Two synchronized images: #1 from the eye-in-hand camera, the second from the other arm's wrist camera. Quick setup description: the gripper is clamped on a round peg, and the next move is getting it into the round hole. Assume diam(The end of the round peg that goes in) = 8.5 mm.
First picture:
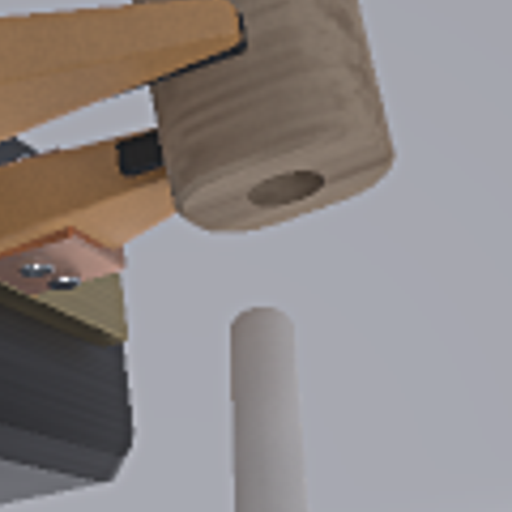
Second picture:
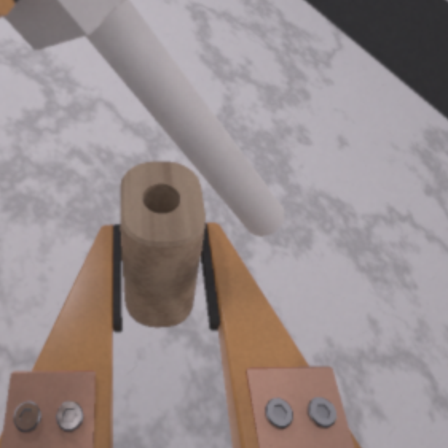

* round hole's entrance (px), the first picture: (286, 189)
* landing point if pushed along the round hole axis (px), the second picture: (258, 242)

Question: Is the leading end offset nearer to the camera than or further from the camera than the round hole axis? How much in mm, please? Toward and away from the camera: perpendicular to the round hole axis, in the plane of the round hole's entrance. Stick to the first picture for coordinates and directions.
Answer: 22.9 mm further

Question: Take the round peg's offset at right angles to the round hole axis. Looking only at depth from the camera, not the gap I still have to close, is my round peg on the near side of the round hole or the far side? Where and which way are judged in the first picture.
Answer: It's on the far side.
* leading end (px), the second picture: (264, 218)
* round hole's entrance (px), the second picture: (161, 198)

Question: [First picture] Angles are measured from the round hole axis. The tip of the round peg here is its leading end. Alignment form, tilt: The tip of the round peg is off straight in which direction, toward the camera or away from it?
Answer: The tip is off straight by 33.1° away from the camera.

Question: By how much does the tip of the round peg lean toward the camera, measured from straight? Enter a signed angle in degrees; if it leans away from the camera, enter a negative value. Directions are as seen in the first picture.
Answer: -33.1°
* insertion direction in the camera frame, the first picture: [-0.19, -0.97, 0.18]
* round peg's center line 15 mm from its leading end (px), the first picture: (266, 411)
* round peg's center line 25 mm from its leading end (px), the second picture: (205, 142)

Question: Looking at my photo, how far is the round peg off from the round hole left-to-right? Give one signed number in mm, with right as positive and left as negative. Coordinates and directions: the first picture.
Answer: -6.5 mm

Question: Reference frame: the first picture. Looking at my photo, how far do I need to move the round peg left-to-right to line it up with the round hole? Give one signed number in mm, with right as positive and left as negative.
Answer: +6.5 mm
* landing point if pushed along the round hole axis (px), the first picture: (248, 268)
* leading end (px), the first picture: (262, 332)
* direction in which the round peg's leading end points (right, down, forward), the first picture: [0.01, -0.74, 0.67]
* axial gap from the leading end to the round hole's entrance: 8.9 mm
